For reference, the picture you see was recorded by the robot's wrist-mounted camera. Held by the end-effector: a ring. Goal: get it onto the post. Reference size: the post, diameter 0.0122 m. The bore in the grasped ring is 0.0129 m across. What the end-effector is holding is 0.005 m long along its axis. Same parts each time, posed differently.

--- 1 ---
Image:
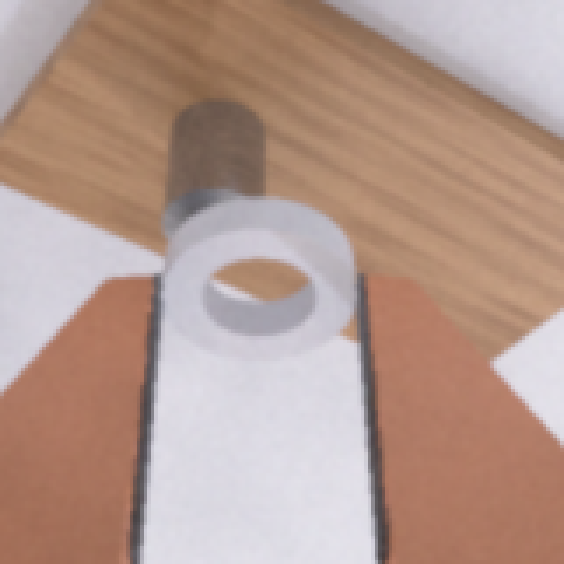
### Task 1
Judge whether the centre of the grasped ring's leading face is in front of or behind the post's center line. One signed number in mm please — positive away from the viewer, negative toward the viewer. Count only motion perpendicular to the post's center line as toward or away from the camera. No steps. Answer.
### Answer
+1.0
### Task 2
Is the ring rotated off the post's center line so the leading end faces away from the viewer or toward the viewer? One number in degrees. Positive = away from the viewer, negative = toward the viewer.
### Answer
+2
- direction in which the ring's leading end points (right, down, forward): [0.00, -0.60, 0.80]

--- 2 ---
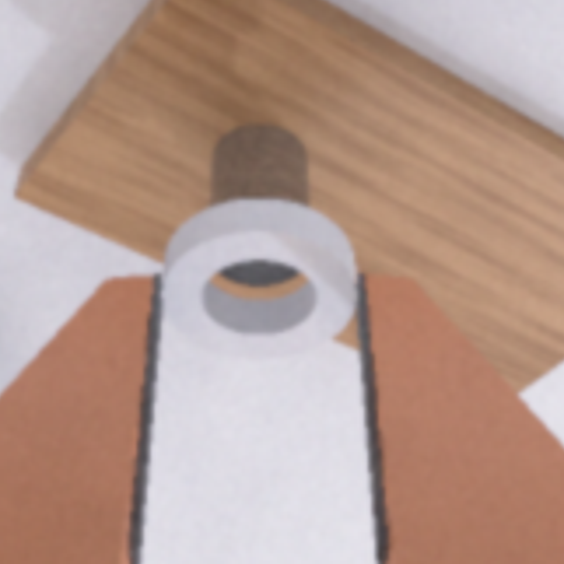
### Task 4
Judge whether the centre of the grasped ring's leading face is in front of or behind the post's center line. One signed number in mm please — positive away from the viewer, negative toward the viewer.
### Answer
0.0
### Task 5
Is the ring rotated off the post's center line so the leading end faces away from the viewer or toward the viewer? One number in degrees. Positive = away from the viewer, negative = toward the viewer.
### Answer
0
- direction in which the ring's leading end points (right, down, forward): [0.00, -0.63, 0.78]

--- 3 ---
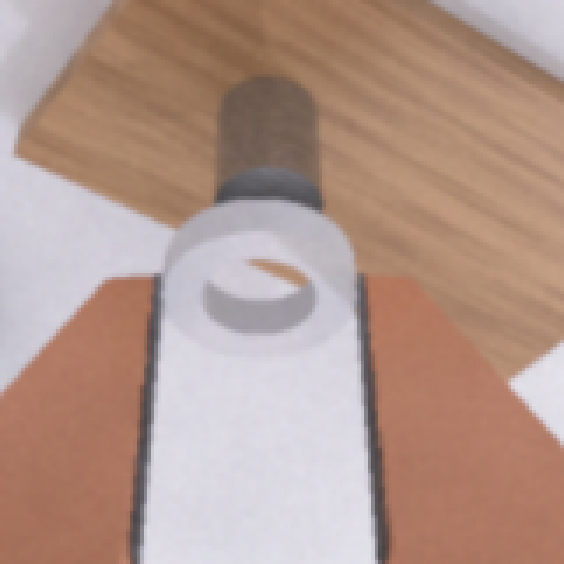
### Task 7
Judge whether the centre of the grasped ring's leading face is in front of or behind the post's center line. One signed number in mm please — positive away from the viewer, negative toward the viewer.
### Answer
+7.8
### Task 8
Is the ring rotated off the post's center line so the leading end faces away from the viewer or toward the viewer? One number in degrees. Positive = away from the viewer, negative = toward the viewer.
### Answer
0
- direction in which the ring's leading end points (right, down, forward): [0.00, -0.63, 0.78]

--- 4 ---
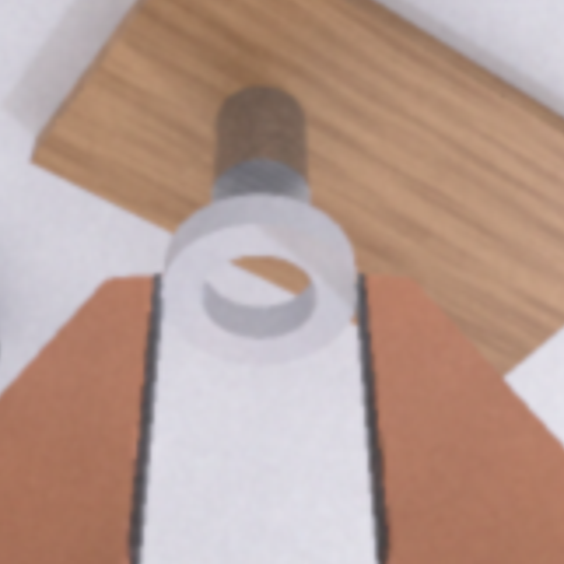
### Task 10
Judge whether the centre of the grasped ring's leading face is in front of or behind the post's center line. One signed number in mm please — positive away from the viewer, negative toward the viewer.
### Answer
-0.2
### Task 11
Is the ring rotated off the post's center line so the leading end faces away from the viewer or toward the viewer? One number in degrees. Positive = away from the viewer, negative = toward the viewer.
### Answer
+1
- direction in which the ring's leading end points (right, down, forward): [0.01, -0.56, 0.83]

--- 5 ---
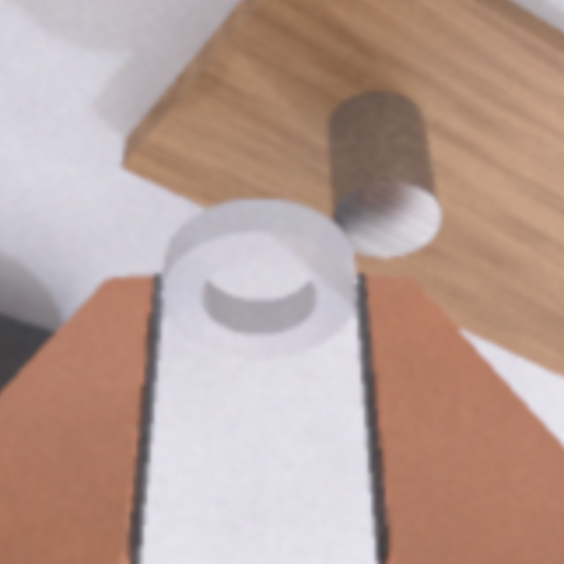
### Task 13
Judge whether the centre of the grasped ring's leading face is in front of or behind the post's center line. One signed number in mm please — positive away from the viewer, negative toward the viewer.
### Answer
+4.0
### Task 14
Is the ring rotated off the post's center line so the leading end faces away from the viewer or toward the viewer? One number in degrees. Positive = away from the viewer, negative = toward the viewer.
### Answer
0
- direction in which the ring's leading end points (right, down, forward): [0.00, -0.63, 0.78]

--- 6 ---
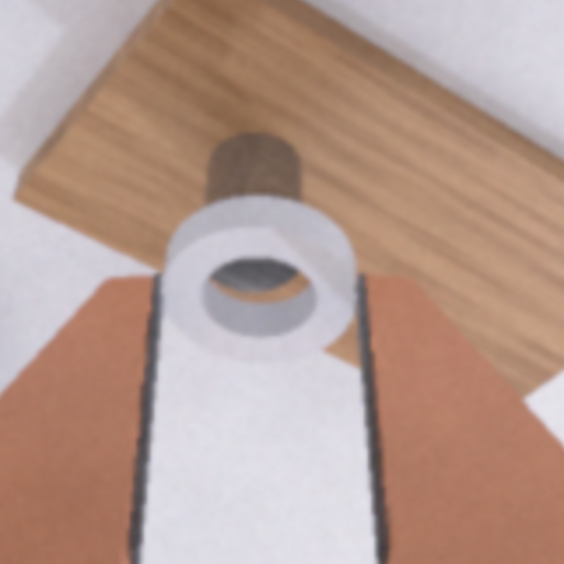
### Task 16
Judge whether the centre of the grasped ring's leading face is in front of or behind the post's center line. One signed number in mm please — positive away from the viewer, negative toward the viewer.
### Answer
-2.0
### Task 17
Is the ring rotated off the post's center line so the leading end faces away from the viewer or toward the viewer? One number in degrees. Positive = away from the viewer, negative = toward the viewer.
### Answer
+2
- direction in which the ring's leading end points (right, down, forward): [0.04, -0.59, 0.81]

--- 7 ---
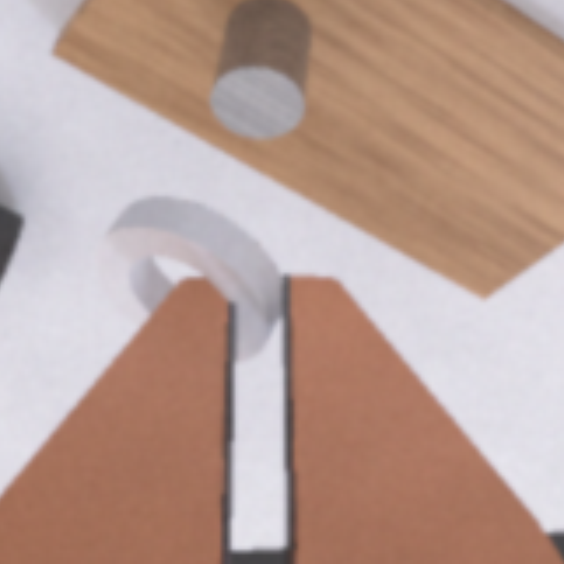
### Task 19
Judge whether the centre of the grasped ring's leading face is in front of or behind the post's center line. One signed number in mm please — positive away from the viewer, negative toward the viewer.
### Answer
+3.0
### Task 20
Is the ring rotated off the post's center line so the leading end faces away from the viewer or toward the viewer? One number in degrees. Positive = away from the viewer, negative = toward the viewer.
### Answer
-4
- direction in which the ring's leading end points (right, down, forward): [0.41, -0.60, 0.68]

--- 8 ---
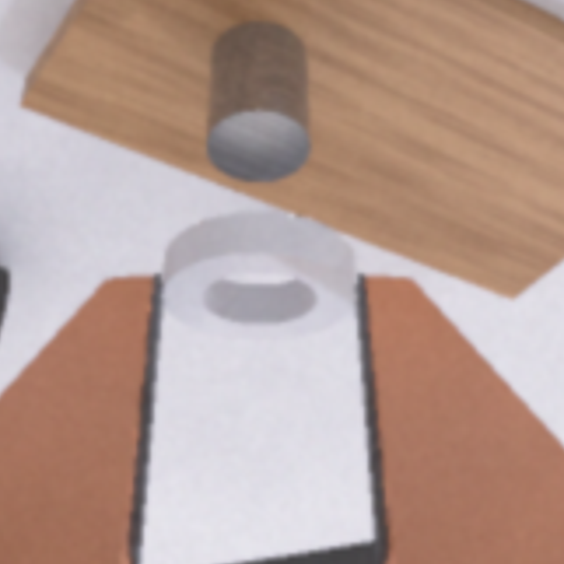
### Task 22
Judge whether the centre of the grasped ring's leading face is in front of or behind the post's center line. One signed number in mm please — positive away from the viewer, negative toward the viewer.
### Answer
+7.2
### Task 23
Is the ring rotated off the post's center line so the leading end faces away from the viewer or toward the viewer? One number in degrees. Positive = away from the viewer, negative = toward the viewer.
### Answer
-9
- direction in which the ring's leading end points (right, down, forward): [0.01, -0.80, 0.61]
